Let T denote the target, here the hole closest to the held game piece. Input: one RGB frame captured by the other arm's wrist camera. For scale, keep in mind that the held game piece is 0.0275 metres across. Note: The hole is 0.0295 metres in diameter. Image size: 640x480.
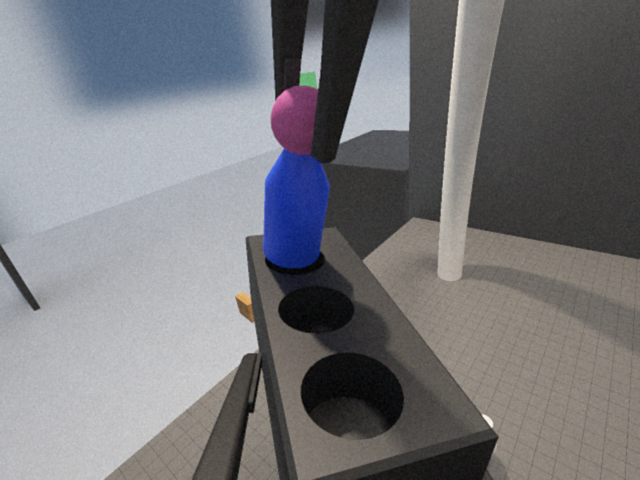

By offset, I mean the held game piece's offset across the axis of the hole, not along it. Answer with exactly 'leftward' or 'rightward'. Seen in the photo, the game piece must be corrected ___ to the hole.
rightward
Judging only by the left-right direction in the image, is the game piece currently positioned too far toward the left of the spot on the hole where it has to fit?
Yes
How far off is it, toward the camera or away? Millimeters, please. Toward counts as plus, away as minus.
-2.2 mm
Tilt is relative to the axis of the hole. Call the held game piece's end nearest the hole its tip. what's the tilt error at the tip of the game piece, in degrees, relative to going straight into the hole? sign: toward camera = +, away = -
-12°
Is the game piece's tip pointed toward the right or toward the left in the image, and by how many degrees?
Toward the left, 5°
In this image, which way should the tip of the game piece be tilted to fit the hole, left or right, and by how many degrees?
Right, 5 degrees
